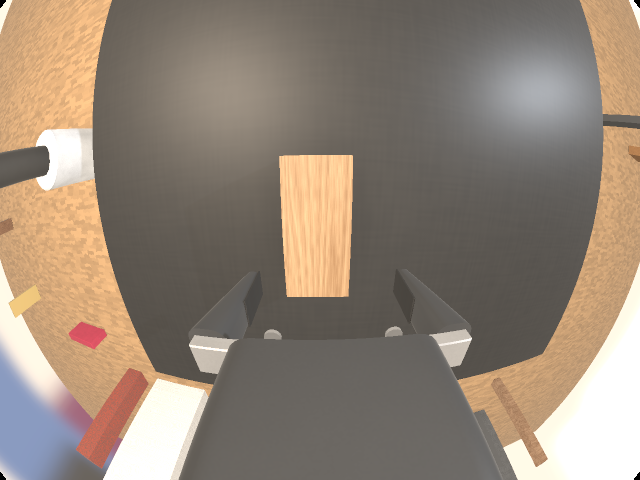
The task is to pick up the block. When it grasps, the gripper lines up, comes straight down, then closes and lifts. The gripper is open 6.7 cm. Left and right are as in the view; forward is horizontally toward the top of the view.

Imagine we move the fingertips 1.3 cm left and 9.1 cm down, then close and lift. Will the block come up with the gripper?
Yes

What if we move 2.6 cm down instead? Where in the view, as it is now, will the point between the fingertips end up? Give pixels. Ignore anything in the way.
(327, 260)

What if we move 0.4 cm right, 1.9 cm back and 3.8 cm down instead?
(332, 279)

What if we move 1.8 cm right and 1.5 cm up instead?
(370, 298)

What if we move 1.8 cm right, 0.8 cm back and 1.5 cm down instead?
(358, 281)
